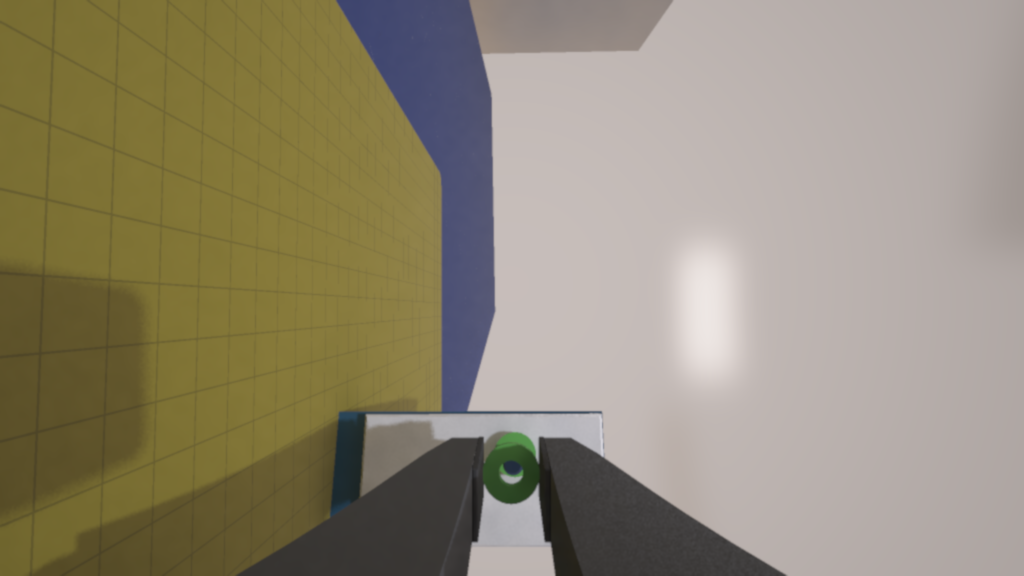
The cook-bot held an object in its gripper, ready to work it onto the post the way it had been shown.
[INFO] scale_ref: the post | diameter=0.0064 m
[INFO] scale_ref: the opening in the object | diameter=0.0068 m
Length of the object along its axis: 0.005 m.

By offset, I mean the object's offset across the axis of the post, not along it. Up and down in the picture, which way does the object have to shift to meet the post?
Up
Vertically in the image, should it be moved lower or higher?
Higher
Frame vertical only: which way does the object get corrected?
Toward the top
